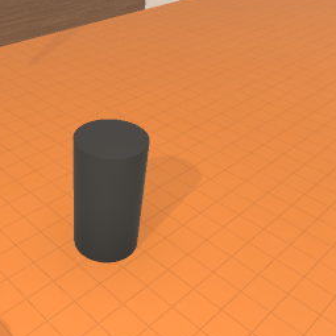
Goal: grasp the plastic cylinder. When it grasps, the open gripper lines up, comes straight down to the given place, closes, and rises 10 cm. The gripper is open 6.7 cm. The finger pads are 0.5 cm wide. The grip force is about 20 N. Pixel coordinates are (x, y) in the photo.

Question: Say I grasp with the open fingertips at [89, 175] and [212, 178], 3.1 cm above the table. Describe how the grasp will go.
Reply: A finger hits the plastic cylinder on the way in.
